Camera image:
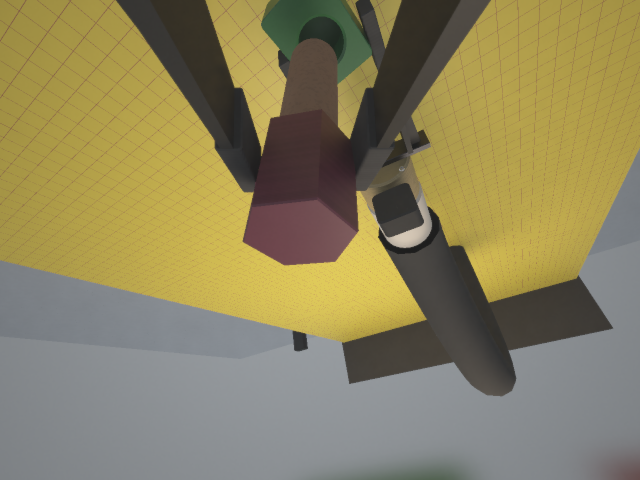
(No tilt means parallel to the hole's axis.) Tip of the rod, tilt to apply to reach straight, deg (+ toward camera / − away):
-3°
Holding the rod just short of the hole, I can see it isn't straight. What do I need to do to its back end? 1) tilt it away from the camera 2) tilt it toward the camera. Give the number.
2
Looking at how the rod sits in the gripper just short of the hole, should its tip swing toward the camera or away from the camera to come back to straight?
Its tip should swing 3° away from the camera.
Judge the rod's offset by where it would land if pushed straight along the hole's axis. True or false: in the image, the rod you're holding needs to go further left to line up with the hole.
False
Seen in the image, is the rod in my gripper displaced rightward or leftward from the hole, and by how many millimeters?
Leftward, 4.8 mm
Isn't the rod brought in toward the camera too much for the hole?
No
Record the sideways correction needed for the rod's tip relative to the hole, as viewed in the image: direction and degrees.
Left, 3°
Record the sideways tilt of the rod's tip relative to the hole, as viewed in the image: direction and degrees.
Right, 3°
